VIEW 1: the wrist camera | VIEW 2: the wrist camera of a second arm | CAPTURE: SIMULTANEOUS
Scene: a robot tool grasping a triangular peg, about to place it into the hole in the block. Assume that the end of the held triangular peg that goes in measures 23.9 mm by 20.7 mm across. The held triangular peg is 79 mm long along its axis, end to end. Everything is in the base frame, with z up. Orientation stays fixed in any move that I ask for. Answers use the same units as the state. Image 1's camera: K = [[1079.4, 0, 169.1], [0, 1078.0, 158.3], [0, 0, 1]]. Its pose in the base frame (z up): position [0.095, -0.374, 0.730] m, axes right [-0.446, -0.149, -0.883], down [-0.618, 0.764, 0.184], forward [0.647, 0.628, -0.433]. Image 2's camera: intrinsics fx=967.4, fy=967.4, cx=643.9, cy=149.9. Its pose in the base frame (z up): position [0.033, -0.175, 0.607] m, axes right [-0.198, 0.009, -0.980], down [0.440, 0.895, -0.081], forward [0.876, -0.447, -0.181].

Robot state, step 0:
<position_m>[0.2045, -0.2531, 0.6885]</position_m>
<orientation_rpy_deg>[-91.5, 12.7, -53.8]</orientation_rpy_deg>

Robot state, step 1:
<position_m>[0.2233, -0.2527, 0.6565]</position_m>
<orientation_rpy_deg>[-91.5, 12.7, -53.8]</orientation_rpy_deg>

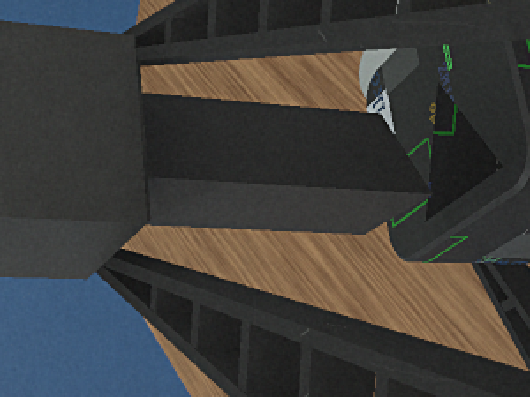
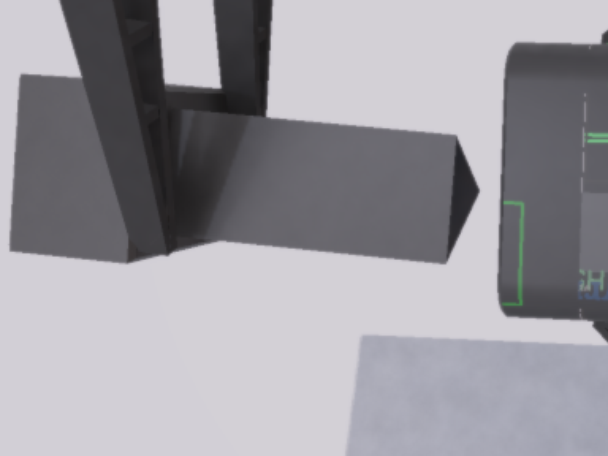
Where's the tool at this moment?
[0.2233, -0.2527, 0.6565]
